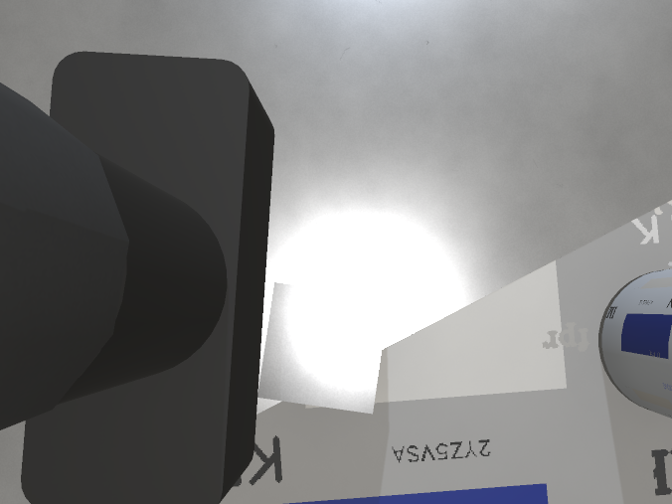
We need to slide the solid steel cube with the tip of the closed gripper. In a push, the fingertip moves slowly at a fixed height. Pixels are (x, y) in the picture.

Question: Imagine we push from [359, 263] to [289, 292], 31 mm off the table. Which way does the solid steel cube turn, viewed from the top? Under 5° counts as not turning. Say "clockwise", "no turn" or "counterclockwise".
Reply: counterclockwise

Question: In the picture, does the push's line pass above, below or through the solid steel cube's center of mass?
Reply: Above it
